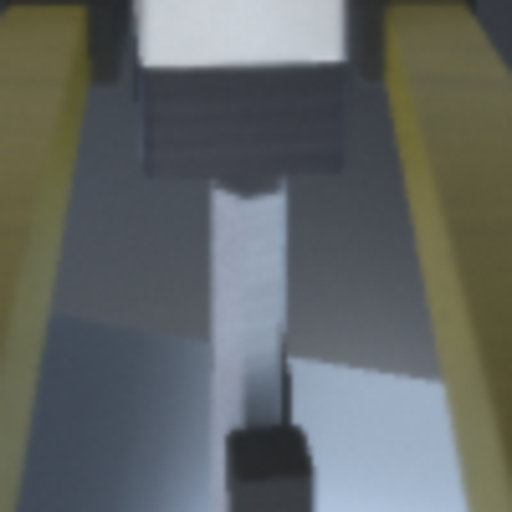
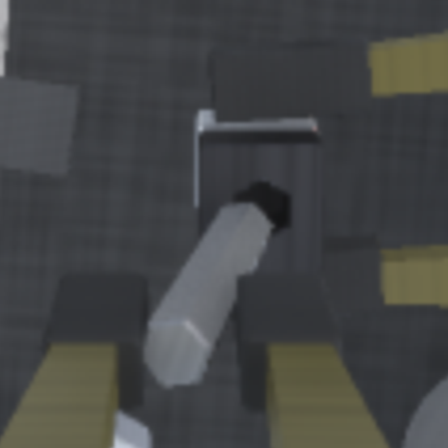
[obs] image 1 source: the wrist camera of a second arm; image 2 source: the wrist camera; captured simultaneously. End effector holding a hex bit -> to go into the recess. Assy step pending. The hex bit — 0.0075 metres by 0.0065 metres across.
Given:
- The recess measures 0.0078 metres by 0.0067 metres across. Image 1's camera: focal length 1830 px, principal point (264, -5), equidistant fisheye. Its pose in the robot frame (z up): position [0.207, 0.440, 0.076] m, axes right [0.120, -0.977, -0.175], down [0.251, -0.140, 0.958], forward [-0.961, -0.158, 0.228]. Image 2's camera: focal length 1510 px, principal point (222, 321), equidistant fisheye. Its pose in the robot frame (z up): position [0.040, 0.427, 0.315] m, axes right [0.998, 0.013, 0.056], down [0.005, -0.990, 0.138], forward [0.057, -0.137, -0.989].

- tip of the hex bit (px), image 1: (249, 173)
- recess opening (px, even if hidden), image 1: (237, 145)
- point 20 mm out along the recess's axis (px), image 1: (240, 346)
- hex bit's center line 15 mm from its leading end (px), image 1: (247, 308)
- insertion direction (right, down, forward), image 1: [-0.01, -0.96, -0.29]
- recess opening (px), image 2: (261, 211)
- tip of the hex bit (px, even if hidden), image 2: (243, 228)
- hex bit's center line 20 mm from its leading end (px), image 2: (218, 273)
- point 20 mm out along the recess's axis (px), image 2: (269, 255)
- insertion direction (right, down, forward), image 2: [-0.02, -0.32, 0.95]
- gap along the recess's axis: 3.7 mm
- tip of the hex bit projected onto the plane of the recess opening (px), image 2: (242, 220)
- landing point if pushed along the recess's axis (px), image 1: (249, 134)
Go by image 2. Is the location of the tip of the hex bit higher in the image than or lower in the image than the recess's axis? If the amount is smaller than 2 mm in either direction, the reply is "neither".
neither
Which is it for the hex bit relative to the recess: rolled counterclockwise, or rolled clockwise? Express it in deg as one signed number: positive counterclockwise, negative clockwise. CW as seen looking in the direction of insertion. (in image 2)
-19
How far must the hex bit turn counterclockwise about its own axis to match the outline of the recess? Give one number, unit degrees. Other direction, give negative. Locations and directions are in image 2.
19
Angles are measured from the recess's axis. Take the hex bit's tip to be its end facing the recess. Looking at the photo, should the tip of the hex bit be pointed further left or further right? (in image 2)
It should be pointed further left.
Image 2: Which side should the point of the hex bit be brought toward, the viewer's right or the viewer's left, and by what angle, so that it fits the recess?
The viewer's left, 10°
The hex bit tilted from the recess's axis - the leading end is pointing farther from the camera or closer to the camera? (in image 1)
closer
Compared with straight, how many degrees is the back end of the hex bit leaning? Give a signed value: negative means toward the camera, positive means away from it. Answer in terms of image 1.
+10°
